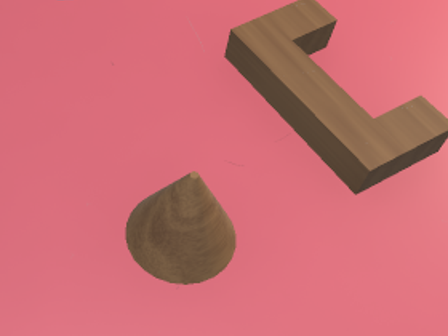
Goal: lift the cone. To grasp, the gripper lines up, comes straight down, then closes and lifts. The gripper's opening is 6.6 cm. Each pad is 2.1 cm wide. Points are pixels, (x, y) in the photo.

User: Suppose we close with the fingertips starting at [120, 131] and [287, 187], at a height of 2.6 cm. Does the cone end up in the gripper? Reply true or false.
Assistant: false
